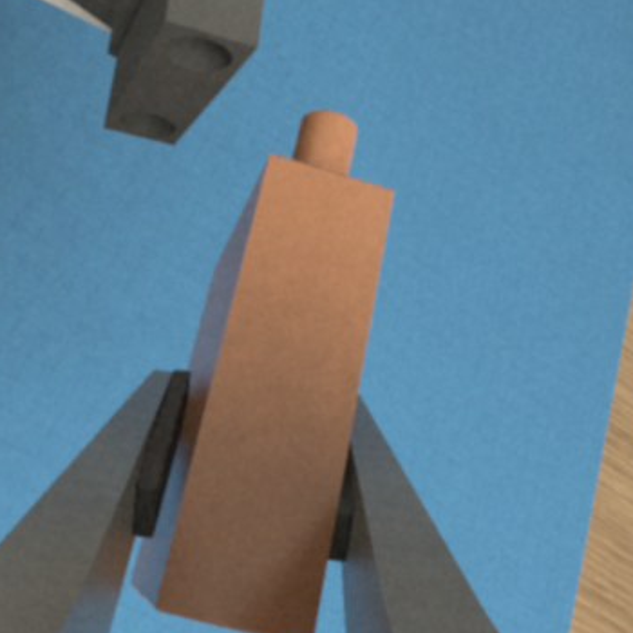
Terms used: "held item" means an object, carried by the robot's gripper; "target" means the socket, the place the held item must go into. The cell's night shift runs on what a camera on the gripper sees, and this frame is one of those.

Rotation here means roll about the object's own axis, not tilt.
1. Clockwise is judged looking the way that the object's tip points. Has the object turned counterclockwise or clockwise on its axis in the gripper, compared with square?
clockwise
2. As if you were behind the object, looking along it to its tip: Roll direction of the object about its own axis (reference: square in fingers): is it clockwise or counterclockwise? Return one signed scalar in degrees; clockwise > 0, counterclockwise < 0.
9.4
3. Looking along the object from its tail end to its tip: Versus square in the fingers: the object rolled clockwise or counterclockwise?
clockwise
